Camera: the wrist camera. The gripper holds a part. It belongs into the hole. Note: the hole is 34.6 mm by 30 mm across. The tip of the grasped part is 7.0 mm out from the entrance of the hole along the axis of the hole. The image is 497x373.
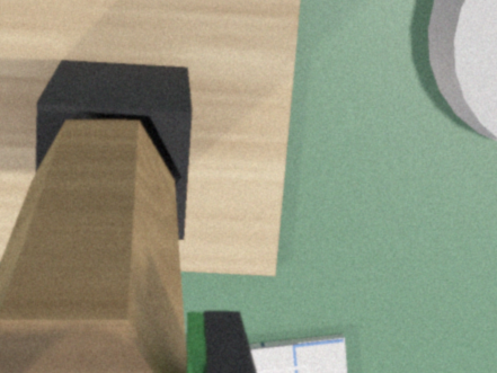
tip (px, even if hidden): (103, 179)
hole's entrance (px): (111, 172)
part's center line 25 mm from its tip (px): (98, 210)
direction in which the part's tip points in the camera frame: [-0.03, -0.31, 0.95]
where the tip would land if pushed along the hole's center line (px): (104, 172)

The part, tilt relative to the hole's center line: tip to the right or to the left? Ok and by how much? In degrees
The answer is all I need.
1° left

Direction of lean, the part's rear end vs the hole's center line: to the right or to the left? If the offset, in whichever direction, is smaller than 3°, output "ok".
ok

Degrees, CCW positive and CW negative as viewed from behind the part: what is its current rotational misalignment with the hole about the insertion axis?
3°

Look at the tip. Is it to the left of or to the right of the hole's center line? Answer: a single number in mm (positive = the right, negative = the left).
-1.7

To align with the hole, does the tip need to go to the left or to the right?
right
